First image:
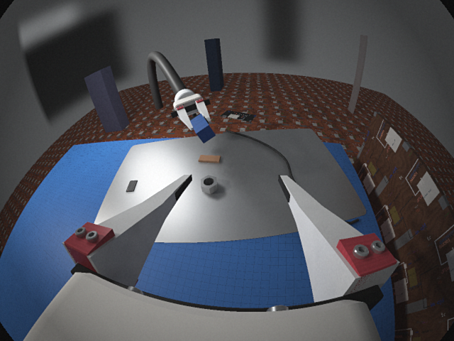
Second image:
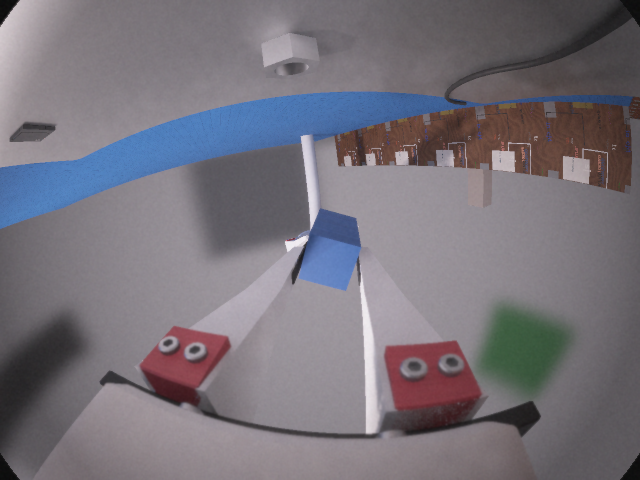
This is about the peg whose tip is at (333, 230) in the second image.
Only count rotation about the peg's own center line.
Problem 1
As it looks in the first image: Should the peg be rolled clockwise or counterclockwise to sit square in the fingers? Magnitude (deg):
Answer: 16 deg clockwise

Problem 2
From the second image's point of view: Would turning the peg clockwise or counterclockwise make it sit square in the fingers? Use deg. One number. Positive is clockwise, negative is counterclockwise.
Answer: -16

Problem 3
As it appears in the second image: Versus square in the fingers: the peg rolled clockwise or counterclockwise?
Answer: clockwise
